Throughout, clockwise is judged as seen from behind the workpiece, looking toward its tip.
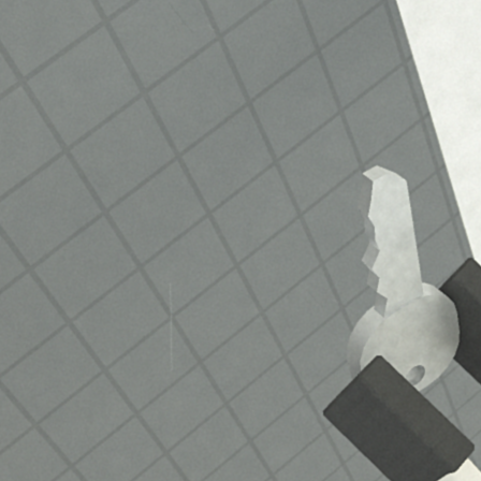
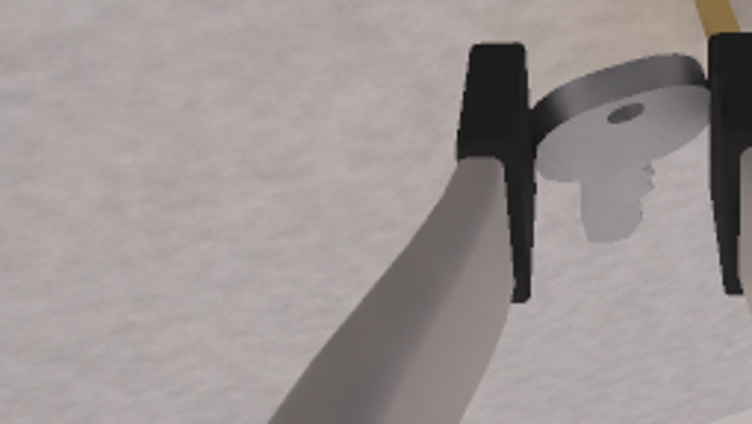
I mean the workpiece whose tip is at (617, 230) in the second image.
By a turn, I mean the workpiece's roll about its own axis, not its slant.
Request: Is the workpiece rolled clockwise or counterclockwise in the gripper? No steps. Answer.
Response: Counterclockwise
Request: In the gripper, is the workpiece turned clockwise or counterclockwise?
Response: Counterclockwise
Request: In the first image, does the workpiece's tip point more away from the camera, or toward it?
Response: Toward
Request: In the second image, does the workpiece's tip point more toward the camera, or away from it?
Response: Away
